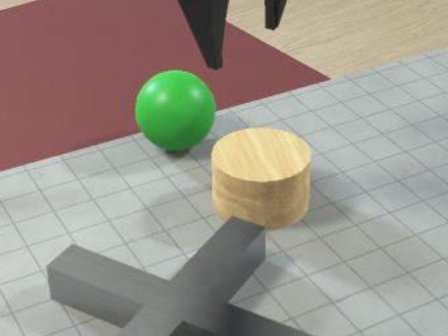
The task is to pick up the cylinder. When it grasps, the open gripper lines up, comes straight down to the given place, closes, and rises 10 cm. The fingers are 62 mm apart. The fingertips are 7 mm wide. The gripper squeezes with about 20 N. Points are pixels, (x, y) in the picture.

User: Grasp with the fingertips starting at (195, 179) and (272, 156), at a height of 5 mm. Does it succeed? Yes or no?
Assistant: No
